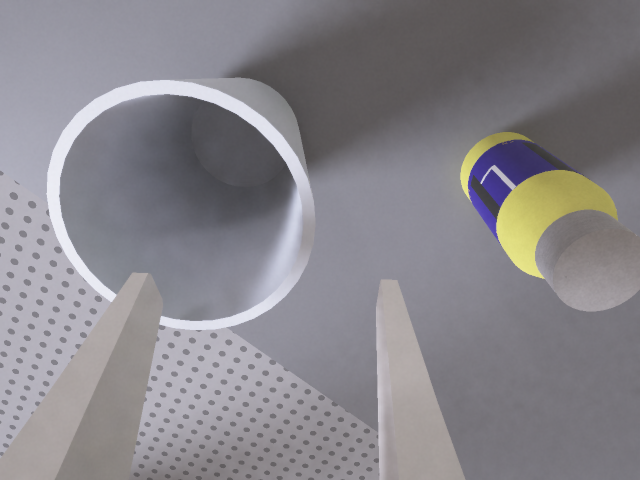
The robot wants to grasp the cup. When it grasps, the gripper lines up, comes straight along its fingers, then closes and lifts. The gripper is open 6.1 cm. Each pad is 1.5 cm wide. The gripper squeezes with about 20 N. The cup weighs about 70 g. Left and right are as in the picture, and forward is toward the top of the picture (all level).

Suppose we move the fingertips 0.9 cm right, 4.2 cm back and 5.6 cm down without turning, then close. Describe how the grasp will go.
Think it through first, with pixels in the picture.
Open fingertips: (237, 305) and (384, 309)
Their height above the table: 5.8 cm
Way in: clear.
Between the pads: nothing. They close 1.7 cm to the side of it.
Answer: The fingers miss it, and close on air.

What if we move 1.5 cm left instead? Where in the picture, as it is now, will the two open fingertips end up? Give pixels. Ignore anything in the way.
(103, 285) and (323, 292)

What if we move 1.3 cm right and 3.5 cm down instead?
(229, 235) and (409, 239)

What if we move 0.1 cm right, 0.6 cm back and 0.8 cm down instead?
(172, 289) and (379, 295)

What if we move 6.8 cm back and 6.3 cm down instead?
(225, 345) and (360, 350)

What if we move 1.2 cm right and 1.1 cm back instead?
(202, 322) and (417, 328)

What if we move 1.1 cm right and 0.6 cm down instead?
(200, 277) and (415, 283)

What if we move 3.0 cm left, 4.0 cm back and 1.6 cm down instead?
(102, 362) and (280, 368)
